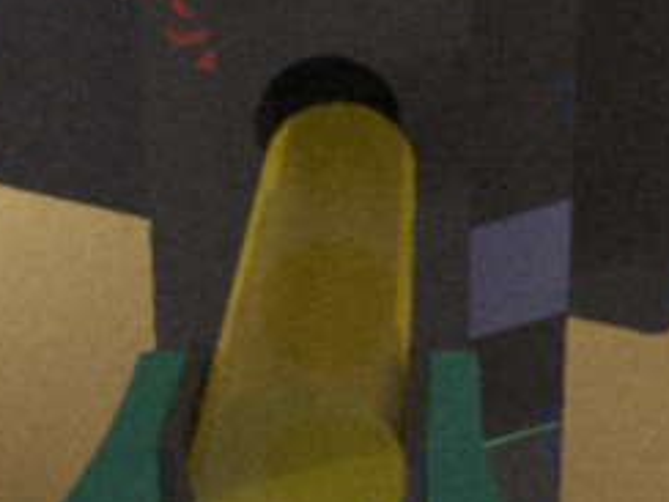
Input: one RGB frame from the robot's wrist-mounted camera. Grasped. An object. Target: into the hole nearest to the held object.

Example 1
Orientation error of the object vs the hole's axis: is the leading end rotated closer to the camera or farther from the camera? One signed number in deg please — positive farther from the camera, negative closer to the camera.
-4
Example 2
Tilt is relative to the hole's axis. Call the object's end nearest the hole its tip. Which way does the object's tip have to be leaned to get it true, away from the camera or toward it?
Away
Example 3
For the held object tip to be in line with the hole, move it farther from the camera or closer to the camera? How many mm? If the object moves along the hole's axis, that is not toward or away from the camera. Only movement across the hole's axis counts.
closer, 3.5 mm
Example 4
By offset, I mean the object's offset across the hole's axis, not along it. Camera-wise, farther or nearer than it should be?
Farther
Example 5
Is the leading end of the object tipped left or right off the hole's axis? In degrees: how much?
left, 1°
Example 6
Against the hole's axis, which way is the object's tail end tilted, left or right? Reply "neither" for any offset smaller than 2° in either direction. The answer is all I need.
neither
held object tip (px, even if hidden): (340, 168)
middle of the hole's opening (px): (329, 125)
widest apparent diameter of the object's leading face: 134 px
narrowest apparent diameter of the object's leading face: 119 px
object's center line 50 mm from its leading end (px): (315, 346)
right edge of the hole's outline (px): (402, 140)
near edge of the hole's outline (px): (342, 56)
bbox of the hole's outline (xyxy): [255, 55, 403, 194]
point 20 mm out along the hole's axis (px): (319, 172)
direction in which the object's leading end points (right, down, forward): [0.00, -0.31, 0.95]
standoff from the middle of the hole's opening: 8.7 mm
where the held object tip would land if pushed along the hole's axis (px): (344, 148)
